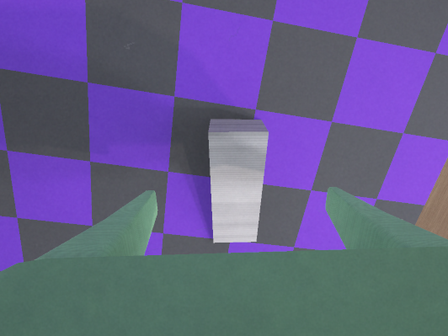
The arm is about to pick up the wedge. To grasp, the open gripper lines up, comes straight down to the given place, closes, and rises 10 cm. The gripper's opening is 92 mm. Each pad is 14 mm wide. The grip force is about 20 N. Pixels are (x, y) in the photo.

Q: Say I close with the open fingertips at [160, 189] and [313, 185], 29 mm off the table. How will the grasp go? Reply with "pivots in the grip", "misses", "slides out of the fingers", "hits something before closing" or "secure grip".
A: misses
